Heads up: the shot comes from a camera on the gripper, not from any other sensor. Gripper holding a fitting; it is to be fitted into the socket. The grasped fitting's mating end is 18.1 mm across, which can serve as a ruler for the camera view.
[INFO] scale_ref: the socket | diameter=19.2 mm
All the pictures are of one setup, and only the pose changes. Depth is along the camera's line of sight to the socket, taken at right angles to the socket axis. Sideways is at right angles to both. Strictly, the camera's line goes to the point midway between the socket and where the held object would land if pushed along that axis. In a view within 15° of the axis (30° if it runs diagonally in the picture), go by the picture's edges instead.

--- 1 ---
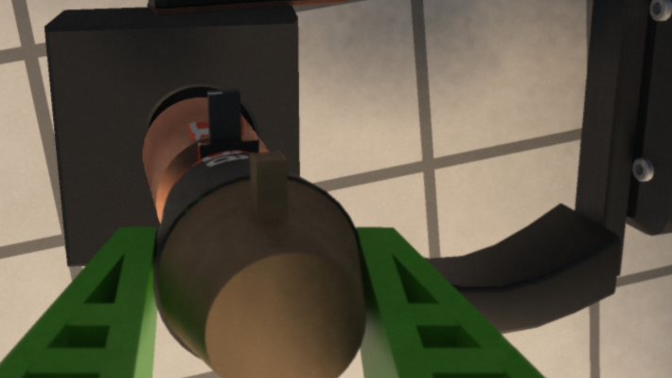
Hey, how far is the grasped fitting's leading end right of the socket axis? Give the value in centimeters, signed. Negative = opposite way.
-0.03
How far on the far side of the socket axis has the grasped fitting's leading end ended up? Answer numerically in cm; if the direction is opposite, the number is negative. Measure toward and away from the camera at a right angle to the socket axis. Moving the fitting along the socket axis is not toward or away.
-0.22
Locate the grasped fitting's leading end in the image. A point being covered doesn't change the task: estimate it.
[198, 151]
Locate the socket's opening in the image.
[201, 141]
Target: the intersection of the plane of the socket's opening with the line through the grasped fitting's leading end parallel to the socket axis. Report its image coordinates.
[200, 129]
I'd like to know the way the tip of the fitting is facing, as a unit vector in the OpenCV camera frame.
[-0.17, -0.29, 0.94]

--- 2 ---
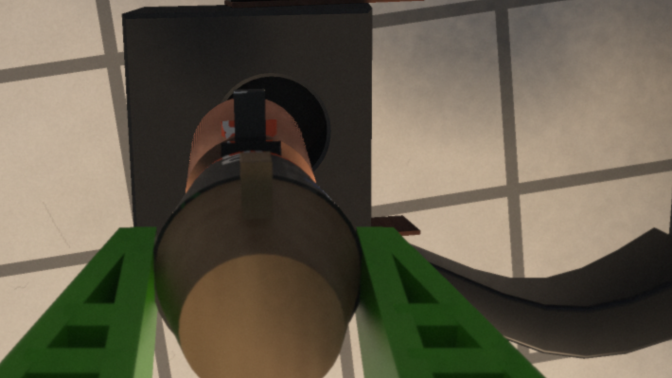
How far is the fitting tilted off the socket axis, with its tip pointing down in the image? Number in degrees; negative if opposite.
-4
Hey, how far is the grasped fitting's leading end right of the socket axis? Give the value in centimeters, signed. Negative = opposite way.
-0.31
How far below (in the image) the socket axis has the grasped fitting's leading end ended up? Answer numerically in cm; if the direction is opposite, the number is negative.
+0.05
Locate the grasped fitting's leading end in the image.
[247, 150]
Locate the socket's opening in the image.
[271, 131]
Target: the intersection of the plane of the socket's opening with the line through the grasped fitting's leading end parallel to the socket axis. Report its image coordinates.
[253, 134]
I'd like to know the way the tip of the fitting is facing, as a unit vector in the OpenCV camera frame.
[0.00, -0.30, 0.95]

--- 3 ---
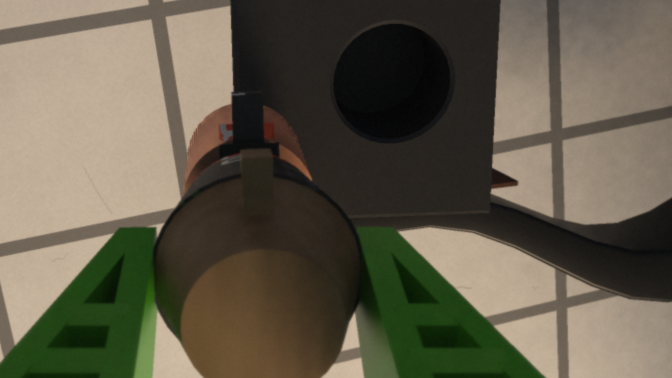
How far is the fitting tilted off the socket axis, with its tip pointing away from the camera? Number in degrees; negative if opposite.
0
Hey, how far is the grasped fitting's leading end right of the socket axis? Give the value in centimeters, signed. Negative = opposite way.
-2.66
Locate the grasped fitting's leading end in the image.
[243, 155]
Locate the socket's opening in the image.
[392, 82]
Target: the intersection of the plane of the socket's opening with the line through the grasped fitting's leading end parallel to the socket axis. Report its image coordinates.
[243, 148]
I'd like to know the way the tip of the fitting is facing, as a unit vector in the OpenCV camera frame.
[-0.01, -0.28, 0.96]

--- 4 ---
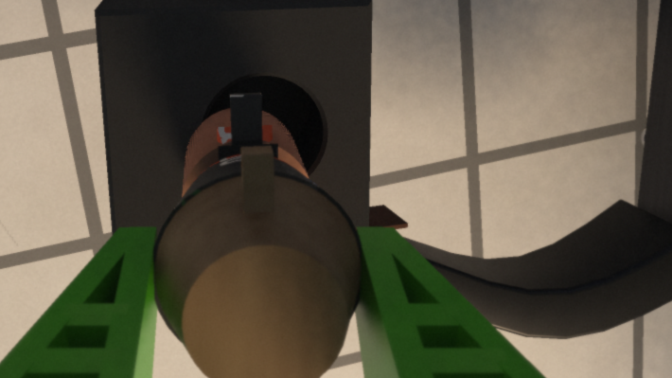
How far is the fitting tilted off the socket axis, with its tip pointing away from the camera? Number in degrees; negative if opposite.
+2
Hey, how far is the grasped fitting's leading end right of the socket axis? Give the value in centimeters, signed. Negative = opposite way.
-0.44
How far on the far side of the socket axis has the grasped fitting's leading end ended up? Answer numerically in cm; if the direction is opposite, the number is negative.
+0.34
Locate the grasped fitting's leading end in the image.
[241, 160]
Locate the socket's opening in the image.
[264, 135]
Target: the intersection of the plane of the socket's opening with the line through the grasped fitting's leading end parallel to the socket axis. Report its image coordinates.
[241, 159]
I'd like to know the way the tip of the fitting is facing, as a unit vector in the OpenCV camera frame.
[-0.02, -0.26, 0.97]

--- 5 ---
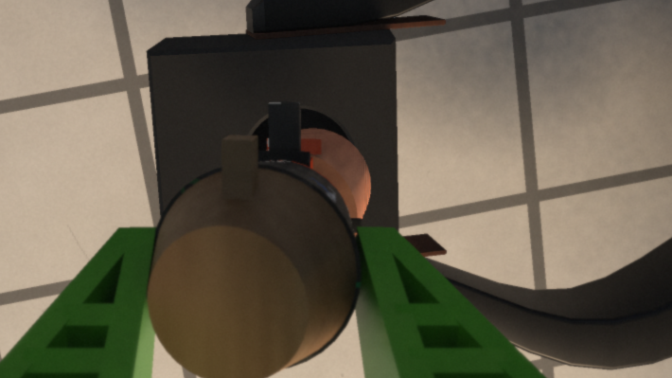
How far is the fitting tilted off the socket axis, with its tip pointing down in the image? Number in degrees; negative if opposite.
+4
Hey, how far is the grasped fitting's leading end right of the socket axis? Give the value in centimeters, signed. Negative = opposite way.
+0.29
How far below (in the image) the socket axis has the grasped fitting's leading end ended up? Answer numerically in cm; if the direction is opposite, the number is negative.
-0.02
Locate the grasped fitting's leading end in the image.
[314, 183]
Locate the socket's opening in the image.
[298, 162]
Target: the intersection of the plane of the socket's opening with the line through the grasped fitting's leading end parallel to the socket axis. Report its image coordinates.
[315, 161]
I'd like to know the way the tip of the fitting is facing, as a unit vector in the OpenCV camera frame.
[0.24, -0.17, 0.96]

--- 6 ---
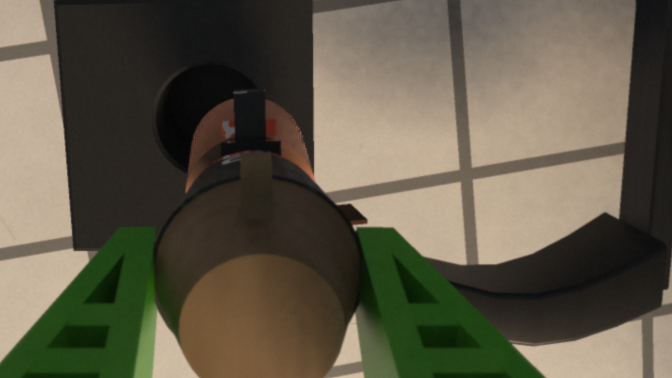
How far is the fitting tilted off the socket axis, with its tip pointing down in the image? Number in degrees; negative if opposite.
-3
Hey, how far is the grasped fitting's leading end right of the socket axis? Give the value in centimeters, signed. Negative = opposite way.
+0.66
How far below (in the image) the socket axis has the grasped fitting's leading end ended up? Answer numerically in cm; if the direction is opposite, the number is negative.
+0.30
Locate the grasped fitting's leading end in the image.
[247, 150]
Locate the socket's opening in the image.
[211, 121]
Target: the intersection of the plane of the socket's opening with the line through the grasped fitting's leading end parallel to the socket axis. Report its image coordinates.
[250, 139]
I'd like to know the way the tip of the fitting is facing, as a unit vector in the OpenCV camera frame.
[0.00, -0.30, 0.95]

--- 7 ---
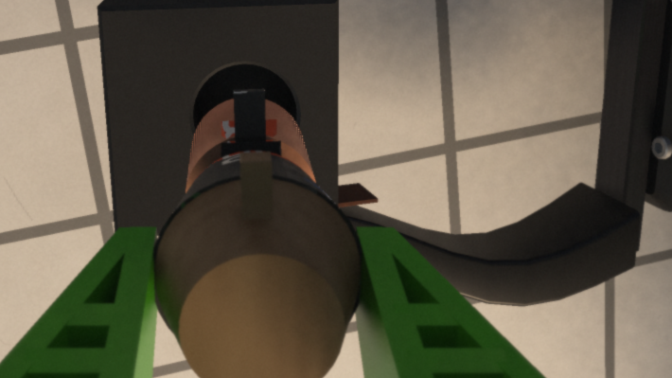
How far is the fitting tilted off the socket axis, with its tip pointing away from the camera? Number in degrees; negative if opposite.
0
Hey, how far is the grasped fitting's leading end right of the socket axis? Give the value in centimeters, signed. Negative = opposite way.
0.00
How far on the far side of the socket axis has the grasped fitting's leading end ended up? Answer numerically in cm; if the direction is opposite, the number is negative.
0.00
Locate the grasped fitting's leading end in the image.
[247, 150]
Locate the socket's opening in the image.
[245, 116]
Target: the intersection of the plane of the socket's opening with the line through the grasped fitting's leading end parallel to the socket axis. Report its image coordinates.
[245, 116]
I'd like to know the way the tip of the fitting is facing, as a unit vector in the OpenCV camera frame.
[0.00, -0.30, 0.95]
